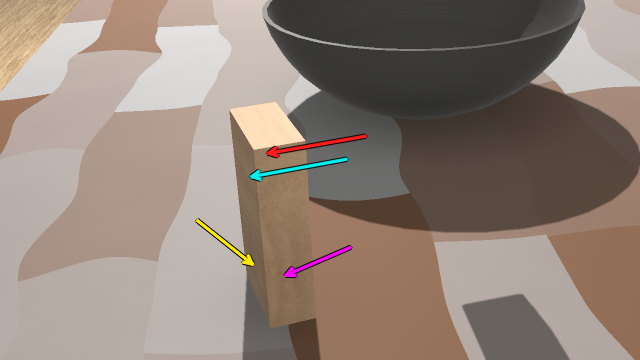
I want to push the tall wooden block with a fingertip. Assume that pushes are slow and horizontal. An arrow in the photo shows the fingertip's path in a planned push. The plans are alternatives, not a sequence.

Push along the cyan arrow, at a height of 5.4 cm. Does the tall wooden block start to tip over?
Yes.

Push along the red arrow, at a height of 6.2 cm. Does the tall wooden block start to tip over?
Yes.
